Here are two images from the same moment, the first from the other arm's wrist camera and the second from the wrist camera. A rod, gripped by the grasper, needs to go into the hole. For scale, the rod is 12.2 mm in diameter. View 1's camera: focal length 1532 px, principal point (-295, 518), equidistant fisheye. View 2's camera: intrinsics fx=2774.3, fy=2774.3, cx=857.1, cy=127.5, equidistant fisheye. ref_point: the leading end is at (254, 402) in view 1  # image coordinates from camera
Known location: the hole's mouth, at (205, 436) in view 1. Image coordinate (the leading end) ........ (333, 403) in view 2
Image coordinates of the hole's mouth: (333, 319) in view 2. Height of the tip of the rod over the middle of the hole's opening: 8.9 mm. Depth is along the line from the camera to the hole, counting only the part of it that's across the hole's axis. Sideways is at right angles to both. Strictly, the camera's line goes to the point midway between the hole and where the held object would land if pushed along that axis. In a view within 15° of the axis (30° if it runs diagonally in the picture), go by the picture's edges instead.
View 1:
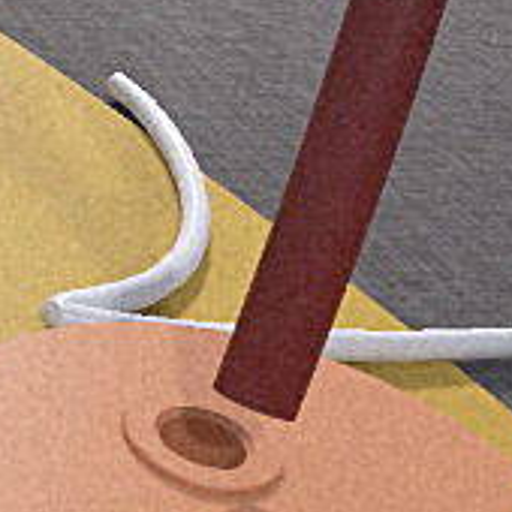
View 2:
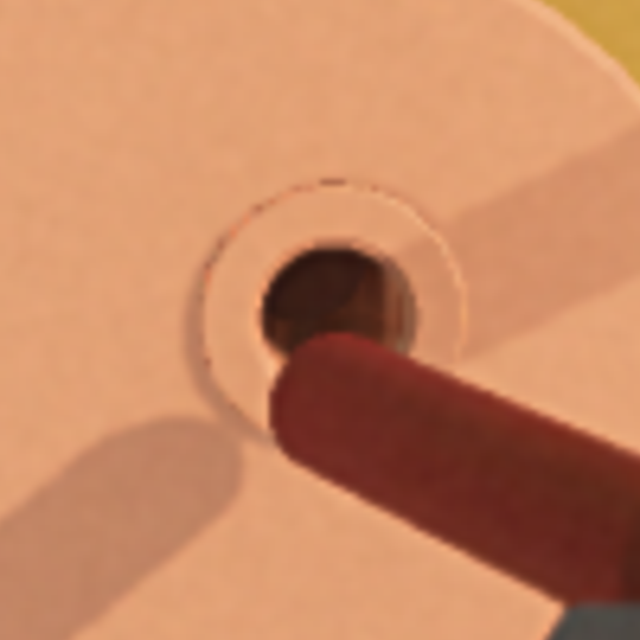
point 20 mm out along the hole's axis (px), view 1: (245, 312)
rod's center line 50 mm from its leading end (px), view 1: (382, 48)
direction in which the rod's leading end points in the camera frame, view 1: [-0.27, 0.89, 0.36]
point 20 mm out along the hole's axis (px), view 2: (362, 376)
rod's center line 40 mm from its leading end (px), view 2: (575, 517)
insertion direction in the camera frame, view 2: [-0.30, -0.16, 0.94]
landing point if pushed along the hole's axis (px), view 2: (321, 377)
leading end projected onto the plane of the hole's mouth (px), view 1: (235, 456)
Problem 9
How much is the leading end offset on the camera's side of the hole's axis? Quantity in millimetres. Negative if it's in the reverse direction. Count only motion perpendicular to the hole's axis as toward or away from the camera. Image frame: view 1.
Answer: 2.1
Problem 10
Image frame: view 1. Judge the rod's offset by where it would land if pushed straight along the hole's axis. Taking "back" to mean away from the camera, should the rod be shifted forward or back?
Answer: back
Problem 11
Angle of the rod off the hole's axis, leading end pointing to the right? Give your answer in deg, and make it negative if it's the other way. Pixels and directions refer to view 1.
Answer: -3
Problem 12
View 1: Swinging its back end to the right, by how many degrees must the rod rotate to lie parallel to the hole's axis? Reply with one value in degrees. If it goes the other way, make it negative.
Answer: -3
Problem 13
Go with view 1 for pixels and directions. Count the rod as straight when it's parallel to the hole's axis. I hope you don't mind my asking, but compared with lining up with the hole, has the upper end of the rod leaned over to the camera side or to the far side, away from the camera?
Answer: Far side
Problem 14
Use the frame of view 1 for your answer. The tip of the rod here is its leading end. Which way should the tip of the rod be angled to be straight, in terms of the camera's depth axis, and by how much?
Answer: Away from the camera, 19°
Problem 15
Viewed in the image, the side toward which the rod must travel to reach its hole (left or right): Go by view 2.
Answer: Right
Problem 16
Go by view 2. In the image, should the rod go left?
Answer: No
